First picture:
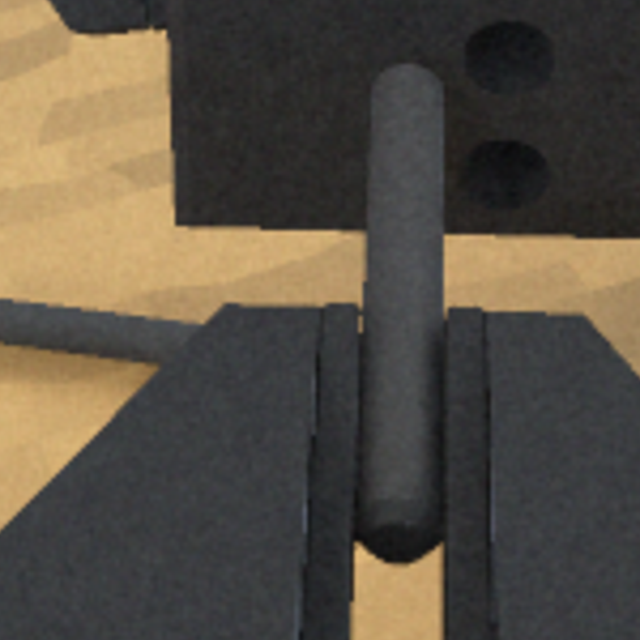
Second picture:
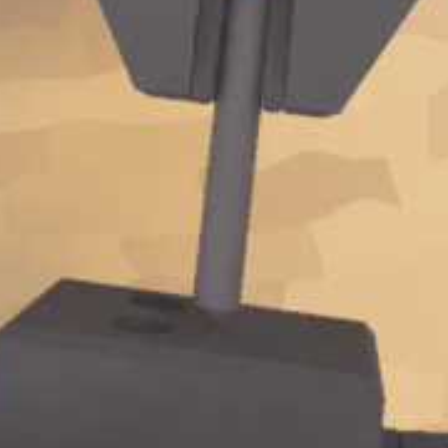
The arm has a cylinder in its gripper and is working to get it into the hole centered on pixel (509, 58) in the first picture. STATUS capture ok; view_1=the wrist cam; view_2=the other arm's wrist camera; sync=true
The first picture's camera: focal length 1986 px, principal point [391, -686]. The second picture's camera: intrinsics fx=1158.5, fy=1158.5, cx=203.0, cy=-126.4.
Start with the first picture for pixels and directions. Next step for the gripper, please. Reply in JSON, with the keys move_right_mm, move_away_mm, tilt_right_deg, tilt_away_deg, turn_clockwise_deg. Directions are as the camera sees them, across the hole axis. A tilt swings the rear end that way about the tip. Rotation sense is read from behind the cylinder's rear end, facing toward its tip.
{"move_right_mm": 6.8, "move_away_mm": -0.3, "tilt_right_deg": 0, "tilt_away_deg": 0, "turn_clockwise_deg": 0}
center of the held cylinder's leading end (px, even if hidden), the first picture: [407, 83]
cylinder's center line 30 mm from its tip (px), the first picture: [399, 506]
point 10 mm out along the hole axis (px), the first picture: [514, 174]
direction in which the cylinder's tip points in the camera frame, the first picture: [0.02, -0.38, 0.93]
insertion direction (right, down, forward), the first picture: [0.02, -0.38, 0.93]
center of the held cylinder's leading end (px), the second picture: [215, 312]
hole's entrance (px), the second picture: [143, 325]
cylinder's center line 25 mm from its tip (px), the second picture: [243, 54]
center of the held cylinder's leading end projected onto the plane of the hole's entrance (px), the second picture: [212, 334]
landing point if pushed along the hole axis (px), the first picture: [408, 61]
